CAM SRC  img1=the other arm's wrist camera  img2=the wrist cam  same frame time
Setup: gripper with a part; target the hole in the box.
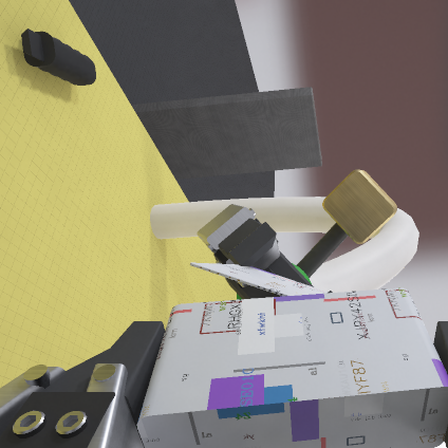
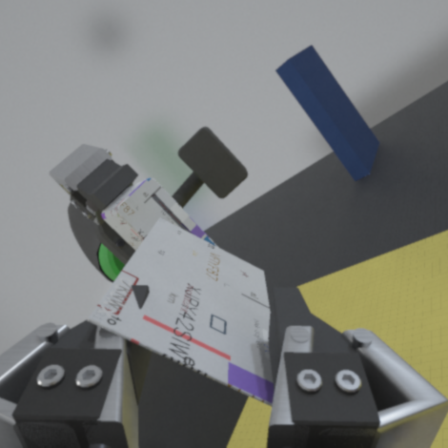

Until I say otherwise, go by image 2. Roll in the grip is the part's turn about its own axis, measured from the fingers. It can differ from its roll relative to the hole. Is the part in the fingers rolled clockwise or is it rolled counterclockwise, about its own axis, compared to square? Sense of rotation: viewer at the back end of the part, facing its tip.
Clockwise
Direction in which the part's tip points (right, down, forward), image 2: [0.01, -0.28, 0.96]
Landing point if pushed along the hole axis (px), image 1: (272, 308)
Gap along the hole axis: 0.82 cm
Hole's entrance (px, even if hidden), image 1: (296, 310)
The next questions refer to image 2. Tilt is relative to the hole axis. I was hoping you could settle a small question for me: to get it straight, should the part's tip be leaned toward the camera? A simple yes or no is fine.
Yes
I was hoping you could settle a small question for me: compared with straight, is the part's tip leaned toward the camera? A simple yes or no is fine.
No
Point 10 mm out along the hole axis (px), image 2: (201, 237)
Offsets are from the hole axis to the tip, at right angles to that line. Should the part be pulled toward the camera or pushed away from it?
pulled
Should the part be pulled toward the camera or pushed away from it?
pulled
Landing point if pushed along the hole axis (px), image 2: (204, 245)
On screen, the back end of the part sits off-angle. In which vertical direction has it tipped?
Down
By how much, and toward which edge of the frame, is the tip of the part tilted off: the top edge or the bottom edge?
19.7° toward the top edge
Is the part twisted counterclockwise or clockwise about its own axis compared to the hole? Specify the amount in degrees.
20.2° counterclockwise
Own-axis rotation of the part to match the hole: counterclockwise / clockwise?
Clockwise
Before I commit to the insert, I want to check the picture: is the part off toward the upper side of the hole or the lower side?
It's off toward the lower side in the picture.
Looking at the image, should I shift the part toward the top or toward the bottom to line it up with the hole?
Shift it toward the top of the image.
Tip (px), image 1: (271, 291)
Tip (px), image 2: (212, 245)
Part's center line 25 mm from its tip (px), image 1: (281, 287)
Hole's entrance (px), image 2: (192, 237)
